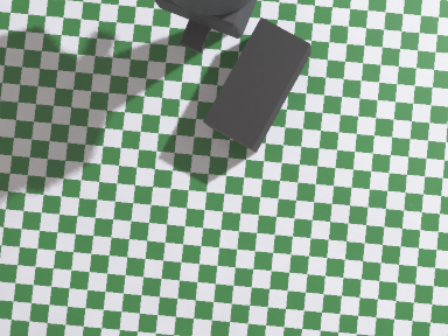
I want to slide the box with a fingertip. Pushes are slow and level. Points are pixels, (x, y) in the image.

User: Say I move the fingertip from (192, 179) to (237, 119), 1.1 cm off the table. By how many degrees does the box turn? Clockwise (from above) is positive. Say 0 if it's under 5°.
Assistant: 0
